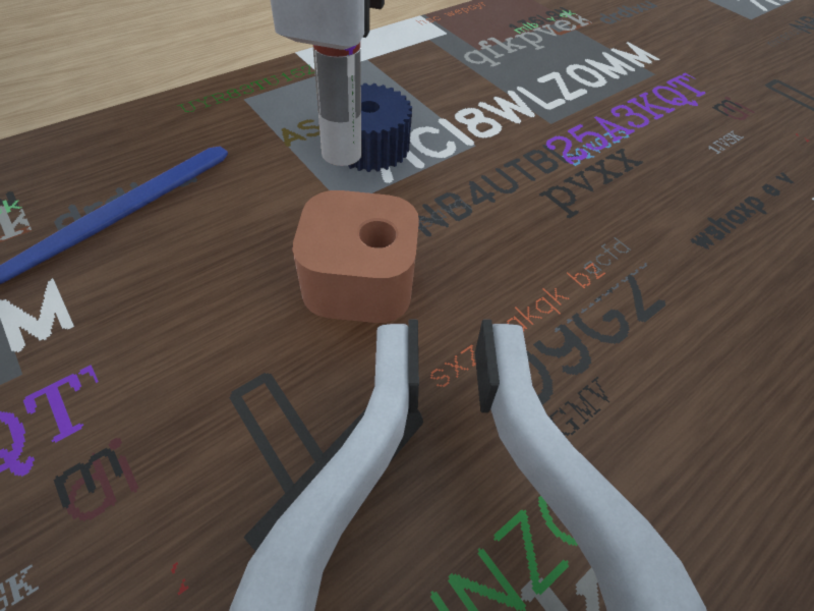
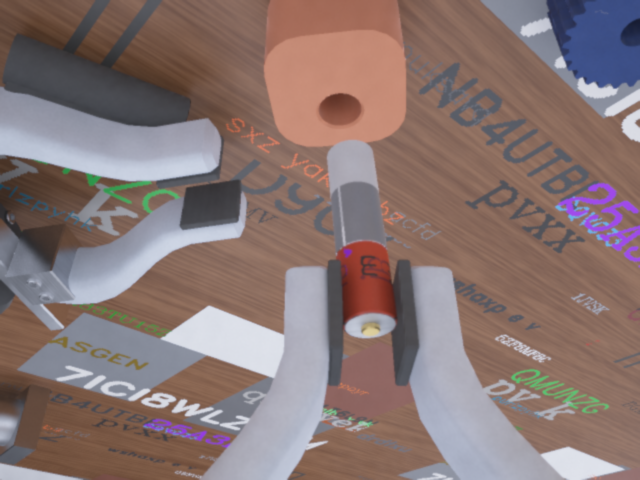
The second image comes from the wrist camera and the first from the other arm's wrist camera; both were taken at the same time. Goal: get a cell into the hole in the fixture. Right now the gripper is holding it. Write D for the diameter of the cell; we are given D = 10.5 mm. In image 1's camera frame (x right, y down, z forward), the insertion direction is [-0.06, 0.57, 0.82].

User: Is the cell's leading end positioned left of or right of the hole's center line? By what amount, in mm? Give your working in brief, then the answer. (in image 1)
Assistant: Tip at (341, 154), hole at (377, 232)
Gap along the axis ≈ 25.8 mm
Pushed straight in, it lands at (346, 223)
Its miss has a component of 31.5 px left
Scale that way ≈ 3.23 px/mm
Offset = 31.5 / 3.23 = 9.8 mm
=> 9.8 mm left
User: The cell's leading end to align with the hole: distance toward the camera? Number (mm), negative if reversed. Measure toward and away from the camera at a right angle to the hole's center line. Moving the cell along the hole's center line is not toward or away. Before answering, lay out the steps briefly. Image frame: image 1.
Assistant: Image 1: tip at (341, 154), hole at (377, 232)
Image 2: tip at (349, 155), hole at (340, 111)
Let g be the gap along the axis, d the offset away from image 1's camera, and s the offset to the right in image 1
s ≈ -9.7 mm
In image 1 it looks 20.3 mm out along the axis: 0.69 g + 0.72 d + 0.03 s = 20.3
In image 2 it looks 1.8 mm across the axis (right is positive): 0.98 d + 0.21 s = 1.8
Solving: g = 25.8 mm, d = 3.9 mm
=> +3.9
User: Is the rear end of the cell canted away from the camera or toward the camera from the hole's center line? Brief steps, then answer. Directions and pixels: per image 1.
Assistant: Tip at (341, 154)
20 mm back along its center line: (338, 80)
If it were straight, that would be at (337, 83)
The difference has a component of 2.3 px away from the camera
At about 2.36 px/mm, that's 2.3 / 2.36 = 1.0 mm
Its rear end leans asin(1.0 / 20) = 3° that way, so its tip points toward the camera
=> Away
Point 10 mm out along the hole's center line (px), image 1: (378, 208)
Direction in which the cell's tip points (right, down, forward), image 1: [-0.07, 0.61, 0.79]
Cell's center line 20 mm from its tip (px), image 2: (358, 224)
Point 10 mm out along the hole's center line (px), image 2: (341, 138)
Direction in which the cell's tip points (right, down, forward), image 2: [-0.05, -0.81, 0.59]
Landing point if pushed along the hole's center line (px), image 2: (346, 80)
